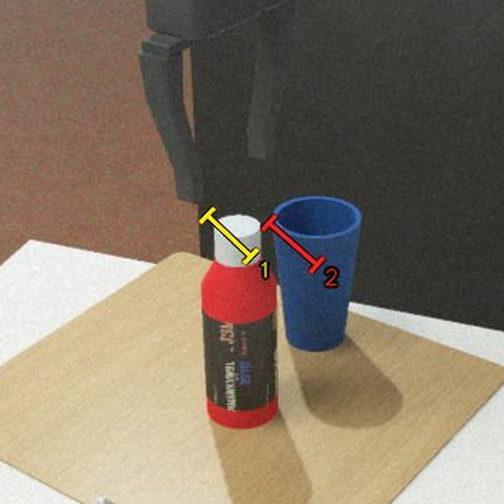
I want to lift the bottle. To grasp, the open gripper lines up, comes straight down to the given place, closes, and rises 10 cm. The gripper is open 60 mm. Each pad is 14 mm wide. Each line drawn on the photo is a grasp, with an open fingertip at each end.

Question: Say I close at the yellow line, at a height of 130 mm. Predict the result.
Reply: It's held firmly, and lifts cleanly.
